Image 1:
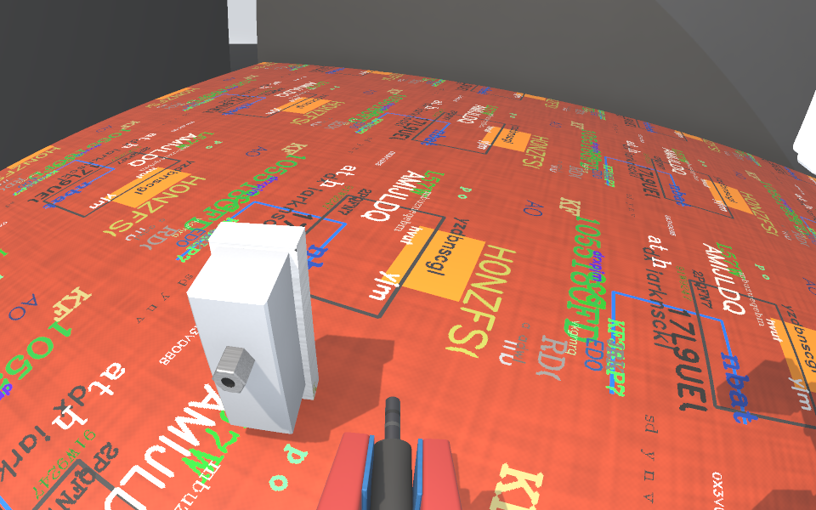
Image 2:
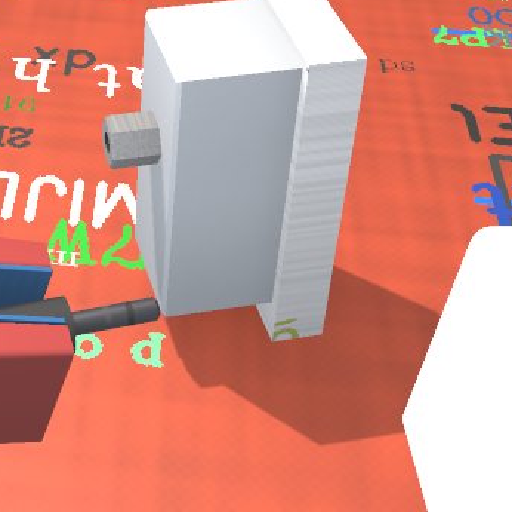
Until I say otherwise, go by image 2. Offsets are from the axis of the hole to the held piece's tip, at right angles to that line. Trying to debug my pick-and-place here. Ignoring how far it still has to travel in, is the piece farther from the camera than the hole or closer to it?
Closer
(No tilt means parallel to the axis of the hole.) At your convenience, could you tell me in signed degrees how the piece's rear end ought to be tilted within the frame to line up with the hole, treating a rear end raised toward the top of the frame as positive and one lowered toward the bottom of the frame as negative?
+2°
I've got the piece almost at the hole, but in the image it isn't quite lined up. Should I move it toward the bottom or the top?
top
